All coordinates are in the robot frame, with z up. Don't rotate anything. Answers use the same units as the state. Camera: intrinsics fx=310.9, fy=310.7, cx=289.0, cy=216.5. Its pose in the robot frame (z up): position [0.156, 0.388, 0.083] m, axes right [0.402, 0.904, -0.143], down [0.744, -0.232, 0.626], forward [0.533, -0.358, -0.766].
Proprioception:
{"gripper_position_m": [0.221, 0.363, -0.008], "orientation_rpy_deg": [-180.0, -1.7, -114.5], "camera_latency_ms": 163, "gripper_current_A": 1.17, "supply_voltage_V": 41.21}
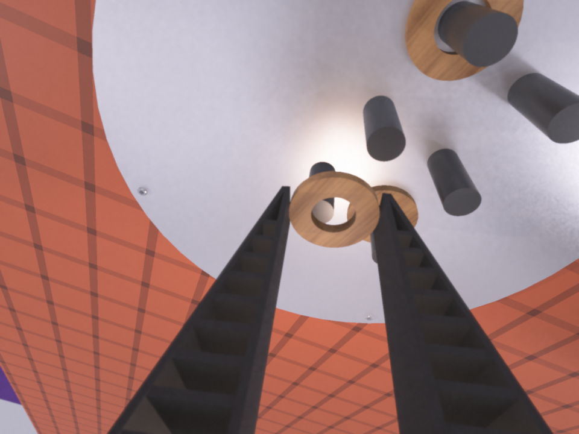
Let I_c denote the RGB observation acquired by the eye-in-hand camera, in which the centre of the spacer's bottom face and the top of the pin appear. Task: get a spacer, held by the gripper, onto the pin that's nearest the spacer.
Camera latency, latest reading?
163 ms
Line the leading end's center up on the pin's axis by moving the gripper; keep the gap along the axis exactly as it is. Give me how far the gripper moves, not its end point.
[0.001, -0.006, 0.000]
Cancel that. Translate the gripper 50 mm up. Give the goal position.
[0.221, 0.363, 0.042]
